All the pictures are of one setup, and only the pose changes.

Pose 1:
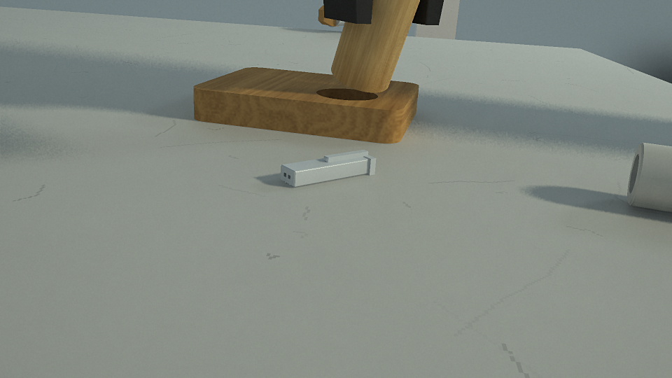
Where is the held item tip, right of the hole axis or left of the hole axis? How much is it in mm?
right, 4 mm

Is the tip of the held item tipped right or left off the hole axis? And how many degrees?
left, 13 degrees

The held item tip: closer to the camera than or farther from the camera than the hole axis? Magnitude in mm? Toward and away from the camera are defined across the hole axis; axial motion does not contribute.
farther, 4 mm
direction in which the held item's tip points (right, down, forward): [-0.27, 0.76, 0.59]

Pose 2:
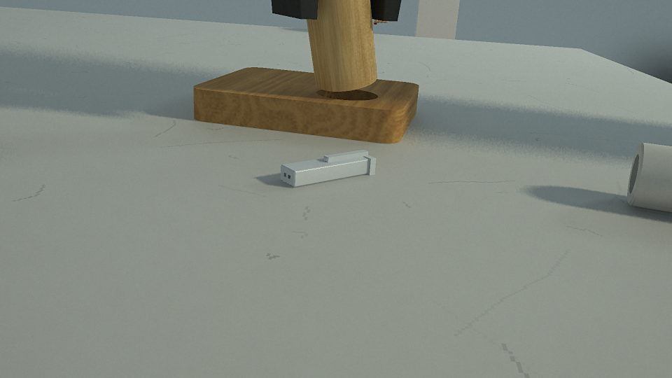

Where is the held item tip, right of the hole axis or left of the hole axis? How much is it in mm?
left, 1 mm

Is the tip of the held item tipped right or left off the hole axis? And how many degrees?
right, 10 degrees

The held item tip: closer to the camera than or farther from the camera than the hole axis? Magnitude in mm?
closer, 3 mm
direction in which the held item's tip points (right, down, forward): [0.12, 0.86, 0.49]

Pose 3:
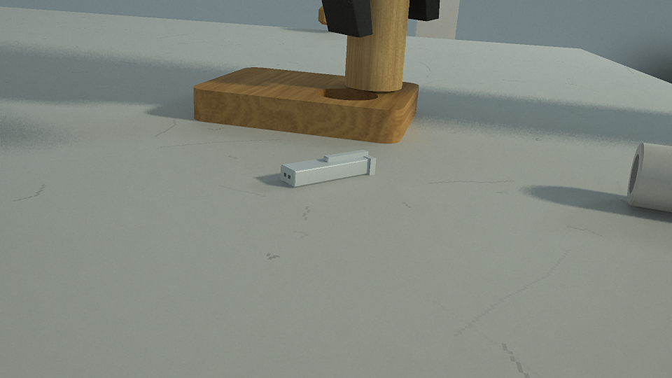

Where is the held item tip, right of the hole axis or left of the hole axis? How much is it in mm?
right, 10 mm

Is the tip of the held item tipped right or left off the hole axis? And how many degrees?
right, 1 degree

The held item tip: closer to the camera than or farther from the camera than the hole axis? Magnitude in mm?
farther, 15 mm
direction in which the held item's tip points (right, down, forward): [-0.05, 0.94, 0.35]

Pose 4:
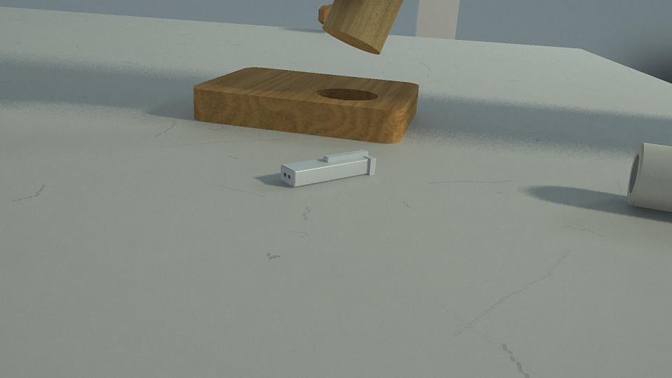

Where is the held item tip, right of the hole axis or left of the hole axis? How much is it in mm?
0 mm

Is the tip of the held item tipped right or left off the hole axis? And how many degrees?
left, 20 degrees

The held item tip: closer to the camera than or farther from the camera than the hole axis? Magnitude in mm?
closer, 3 mm
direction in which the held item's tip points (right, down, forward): [-0.40, 0.91, 0.08]

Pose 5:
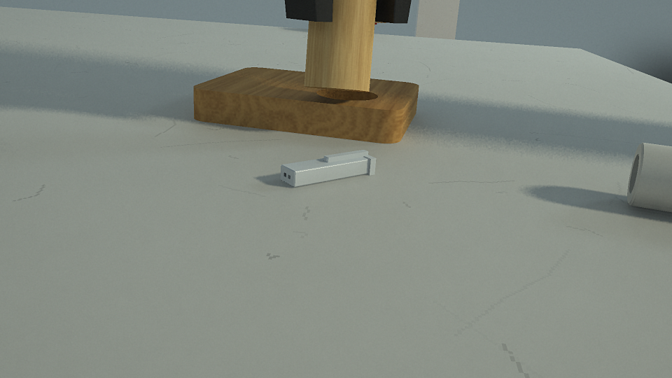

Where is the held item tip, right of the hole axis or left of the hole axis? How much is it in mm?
left, 4 mm

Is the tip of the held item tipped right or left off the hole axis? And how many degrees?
left, 1 degree

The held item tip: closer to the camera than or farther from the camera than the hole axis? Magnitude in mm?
closer, 15 mm
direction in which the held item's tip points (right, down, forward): [-0.08, 0.99, 0.14]

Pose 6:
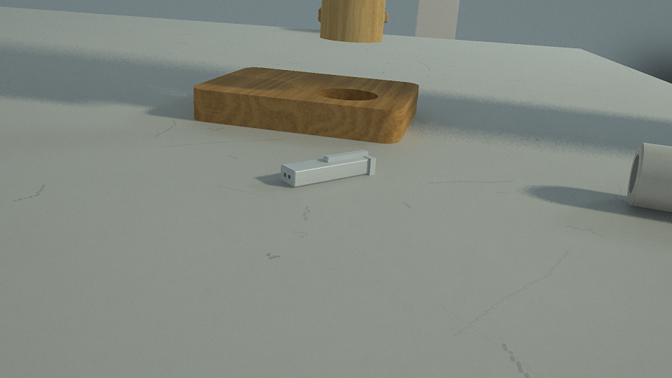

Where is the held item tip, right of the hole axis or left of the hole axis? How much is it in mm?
0 mm

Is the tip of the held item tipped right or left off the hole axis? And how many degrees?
0 degrees

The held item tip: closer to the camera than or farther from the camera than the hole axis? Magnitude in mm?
0 mm
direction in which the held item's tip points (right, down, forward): [-0.06, 0.94, 0.33]

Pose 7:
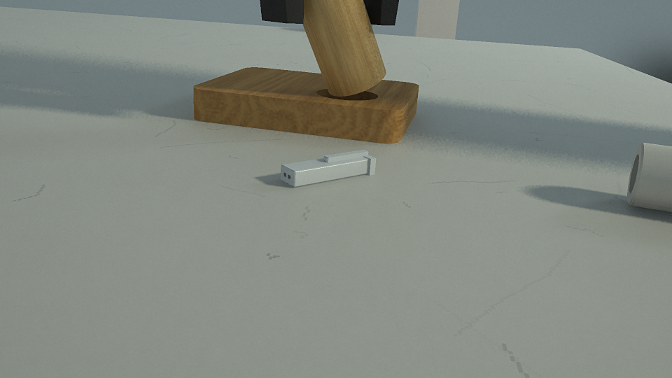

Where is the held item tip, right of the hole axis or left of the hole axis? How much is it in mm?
right, 3 mm

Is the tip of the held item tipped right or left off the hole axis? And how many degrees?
right, 22 degrees

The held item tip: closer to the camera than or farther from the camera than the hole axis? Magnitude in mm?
0 mm
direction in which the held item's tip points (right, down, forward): [0.33, 0.79, 0.52]

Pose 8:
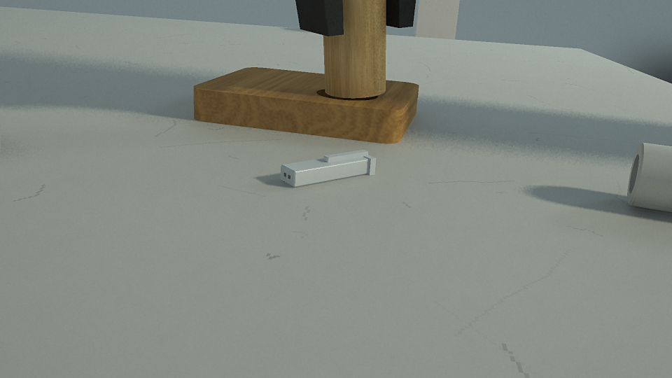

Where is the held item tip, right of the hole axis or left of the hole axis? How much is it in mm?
right, 3 mm

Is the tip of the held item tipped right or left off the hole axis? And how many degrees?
right, 5 degrees

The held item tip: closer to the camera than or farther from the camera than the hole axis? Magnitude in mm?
farther, 1 mm
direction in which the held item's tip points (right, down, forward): [0.03, 0.92, 0.39]
